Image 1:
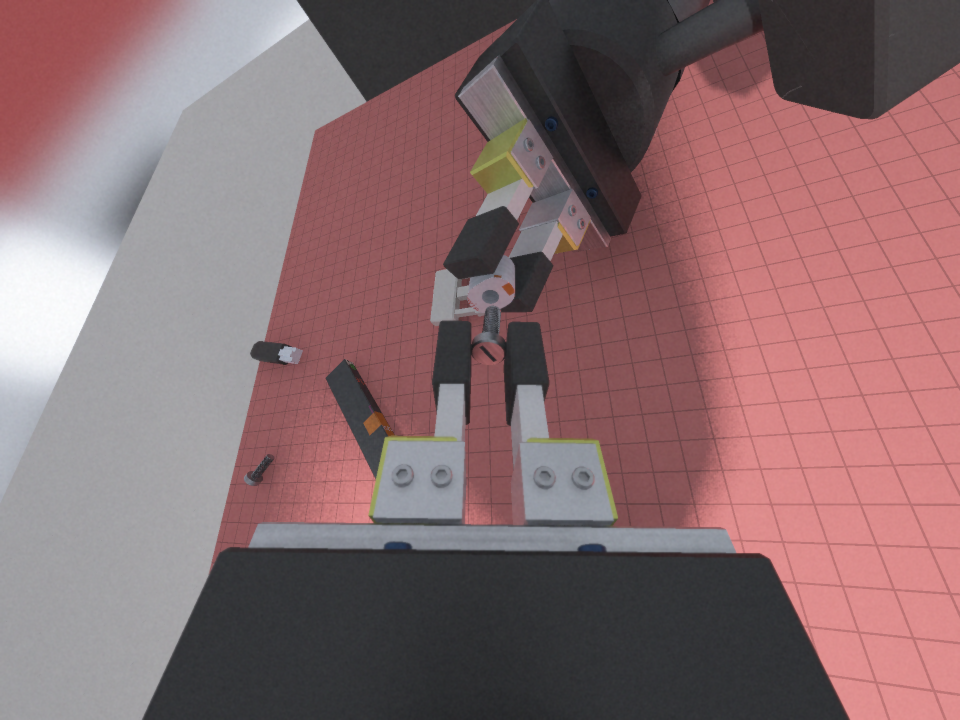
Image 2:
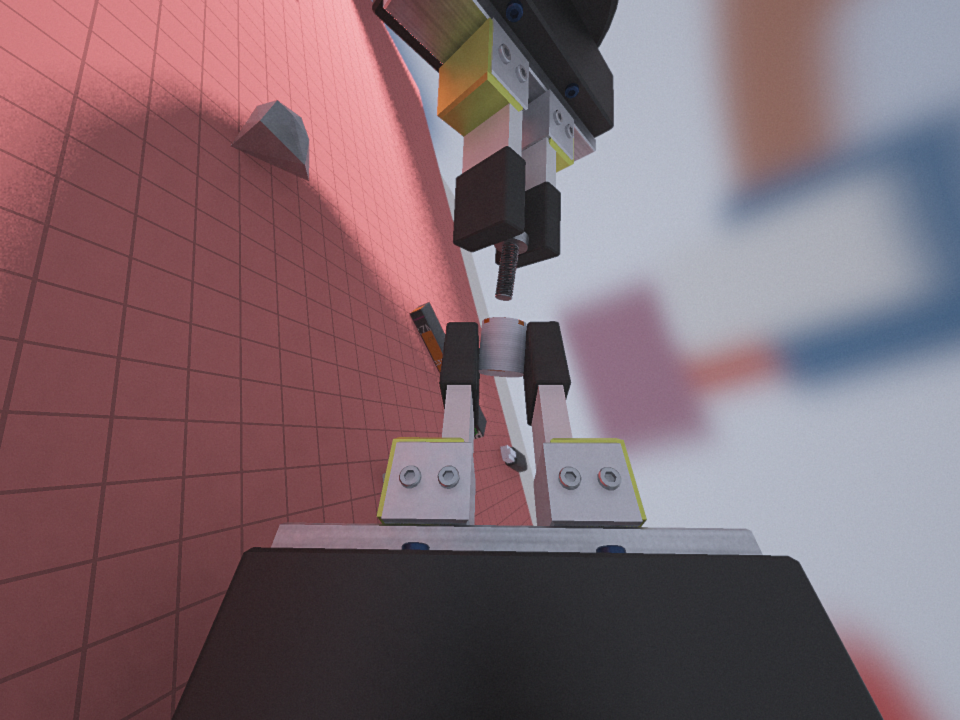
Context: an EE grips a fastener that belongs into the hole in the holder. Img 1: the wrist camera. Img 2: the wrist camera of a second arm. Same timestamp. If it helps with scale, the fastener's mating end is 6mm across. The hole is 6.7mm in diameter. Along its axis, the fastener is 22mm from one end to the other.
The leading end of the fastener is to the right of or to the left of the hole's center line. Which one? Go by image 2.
Left
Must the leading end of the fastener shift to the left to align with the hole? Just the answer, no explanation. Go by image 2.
No
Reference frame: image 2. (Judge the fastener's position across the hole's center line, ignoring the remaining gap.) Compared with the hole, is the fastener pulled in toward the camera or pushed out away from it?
Pulled in
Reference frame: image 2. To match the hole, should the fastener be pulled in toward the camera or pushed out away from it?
Pushed out
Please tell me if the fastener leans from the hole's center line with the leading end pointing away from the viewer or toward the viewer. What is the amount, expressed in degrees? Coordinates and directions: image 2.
0.9 deg away
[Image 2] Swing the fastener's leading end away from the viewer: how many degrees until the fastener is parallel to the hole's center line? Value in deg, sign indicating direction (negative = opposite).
-0.9
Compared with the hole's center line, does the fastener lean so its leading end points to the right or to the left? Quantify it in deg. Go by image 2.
3.4 deg left
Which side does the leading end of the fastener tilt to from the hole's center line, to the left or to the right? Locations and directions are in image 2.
Left
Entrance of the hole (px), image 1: (490, 296)
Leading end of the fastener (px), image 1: (493, 311)
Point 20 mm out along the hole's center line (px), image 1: (487, 333)
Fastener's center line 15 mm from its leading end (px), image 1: (489, 339)
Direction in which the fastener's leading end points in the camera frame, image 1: [0.10, -0.71, 0.70]
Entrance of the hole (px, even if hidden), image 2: (503, 325)
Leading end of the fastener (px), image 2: (503, 298)
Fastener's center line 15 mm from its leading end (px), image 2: (509, 255)
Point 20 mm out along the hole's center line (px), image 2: (508, 267)
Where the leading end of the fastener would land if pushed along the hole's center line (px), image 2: (501, 324)
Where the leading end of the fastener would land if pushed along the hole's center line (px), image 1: (494, 296)
